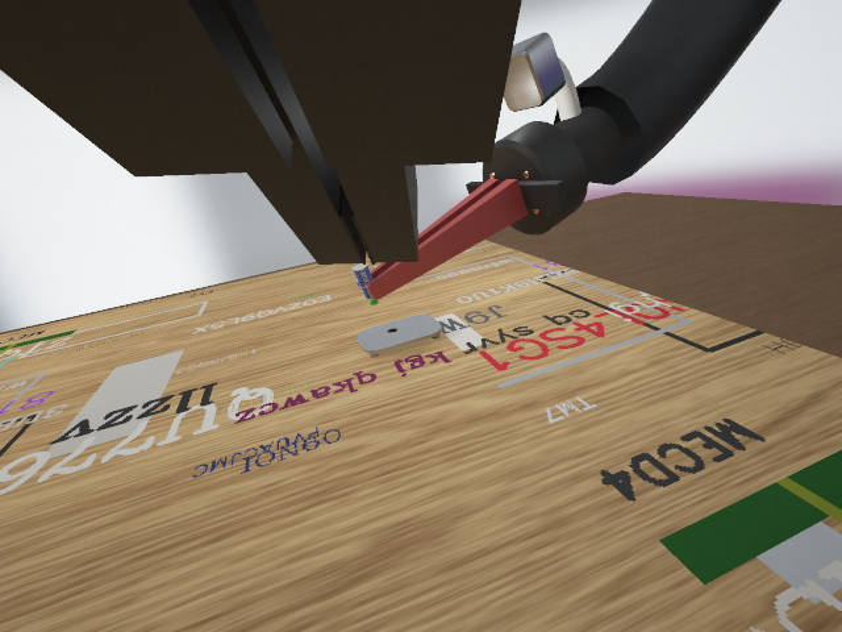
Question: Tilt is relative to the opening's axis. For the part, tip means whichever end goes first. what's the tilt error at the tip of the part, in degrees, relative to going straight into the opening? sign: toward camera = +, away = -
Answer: -11°
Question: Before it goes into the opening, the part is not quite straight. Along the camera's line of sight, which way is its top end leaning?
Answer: Toward the camera
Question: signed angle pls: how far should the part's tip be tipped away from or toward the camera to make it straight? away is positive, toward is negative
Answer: -11°
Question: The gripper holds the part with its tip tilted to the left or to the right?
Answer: The tip is tilted to the right.
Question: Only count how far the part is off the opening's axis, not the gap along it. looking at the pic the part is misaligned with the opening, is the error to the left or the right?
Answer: to the left
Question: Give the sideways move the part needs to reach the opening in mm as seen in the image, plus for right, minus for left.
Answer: +7 mm
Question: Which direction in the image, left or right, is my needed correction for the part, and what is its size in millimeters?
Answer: Right, 7 mm
